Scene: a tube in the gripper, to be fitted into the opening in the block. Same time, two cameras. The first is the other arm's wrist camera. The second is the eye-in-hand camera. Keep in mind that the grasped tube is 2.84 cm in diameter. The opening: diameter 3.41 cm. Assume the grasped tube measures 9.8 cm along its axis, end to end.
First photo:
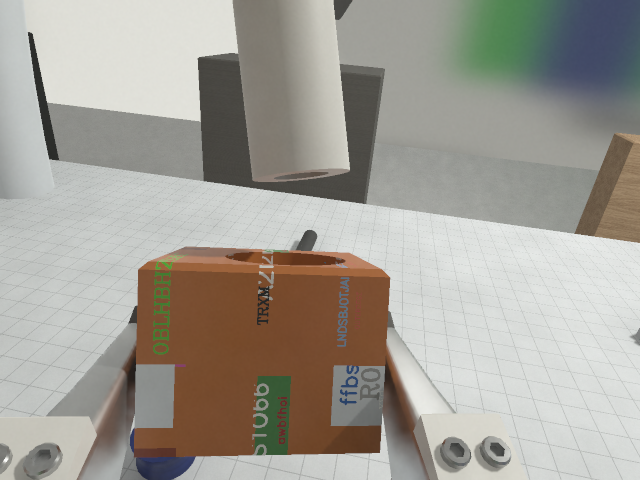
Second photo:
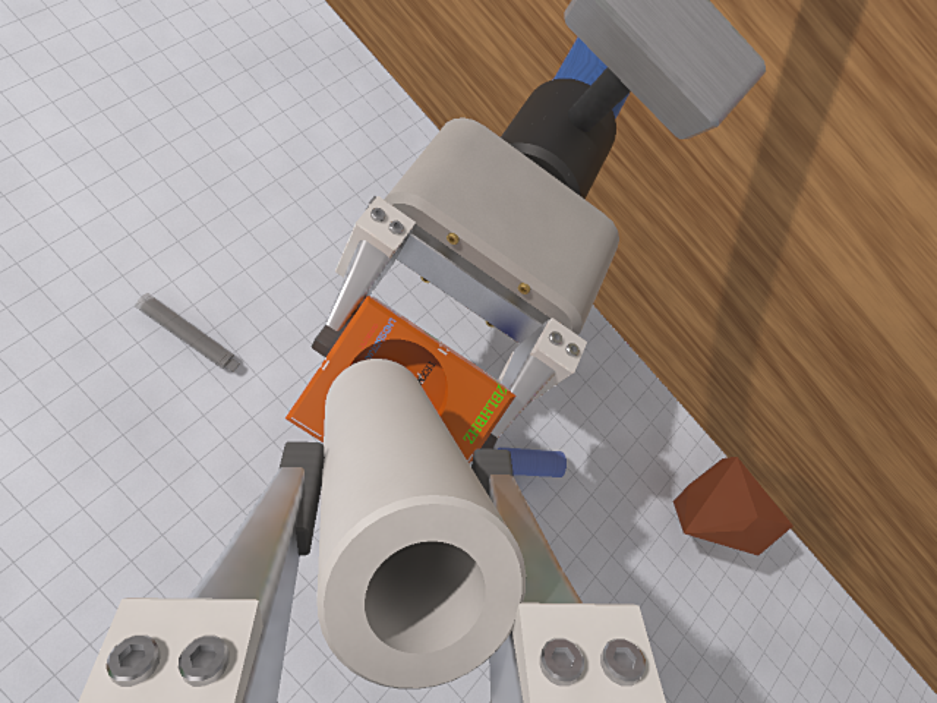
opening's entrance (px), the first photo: (286, 257)
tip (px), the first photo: (301, 175)
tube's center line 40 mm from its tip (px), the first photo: (286, 35)
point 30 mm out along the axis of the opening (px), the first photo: (290, 151)
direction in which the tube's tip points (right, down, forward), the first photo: [0.10, 0.99, 0.06]
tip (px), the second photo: (376, 407)
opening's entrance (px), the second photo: (395, 391)
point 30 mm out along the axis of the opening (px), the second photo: (393, 406)
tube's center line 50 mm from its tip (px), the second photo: (392, 470)
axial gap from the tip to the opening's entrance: 23.8 mm
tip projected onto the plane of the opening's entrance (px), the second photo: (379, 395)
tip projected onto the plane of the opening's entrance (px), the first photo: (297, 256)

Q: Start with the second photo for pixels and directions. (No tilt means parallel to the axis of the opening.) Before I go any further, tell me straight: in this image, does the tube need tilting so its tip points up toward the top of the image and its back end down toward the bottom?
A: No

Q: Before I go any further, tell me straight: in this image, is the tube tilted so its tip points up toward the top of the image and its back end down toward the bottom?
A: Yes

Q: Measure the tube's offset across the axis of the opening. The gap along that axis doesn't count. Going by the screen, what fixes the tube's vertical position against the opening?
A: Bring it higher

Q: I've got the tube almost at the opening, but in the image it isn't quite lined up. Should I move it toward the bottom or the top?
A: top

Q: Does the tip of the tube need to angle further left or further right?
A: Further right

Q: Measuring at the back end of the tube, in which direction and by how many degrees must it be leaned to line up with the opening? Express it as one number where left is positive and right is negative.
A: +7°

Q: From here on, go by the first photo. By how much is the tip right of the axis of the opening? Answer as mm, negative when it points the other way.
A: 3.3

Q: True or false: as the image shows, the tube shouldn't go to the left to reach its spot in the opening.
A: False
